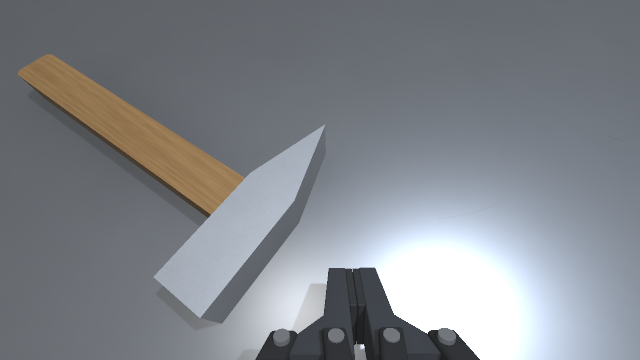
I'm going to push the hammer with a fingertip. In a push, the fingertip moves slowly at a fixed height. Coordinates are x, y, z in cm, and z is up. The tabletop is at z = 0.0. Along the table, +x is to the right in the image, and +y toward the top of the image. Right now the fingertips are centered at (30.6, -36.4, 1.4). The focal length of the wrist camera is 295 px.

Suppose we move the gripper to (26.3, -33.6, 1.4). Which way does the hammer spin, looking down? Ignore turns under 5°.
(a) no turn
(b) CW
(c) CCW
a

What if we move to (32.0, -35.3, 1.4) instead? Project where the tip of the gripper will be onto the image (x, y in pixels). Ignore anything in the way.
(384, 258)
